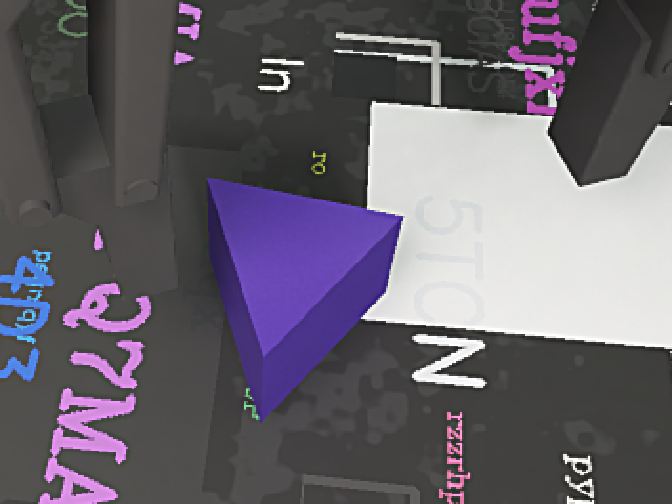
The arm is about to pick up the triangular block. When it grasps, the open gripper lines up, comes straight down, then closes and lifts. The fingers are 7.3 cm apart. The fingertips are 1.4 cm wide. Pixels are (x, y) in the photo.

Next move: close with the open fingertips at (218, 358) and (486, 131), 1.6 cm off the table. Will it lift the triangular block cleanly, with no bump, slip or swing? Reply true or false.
true
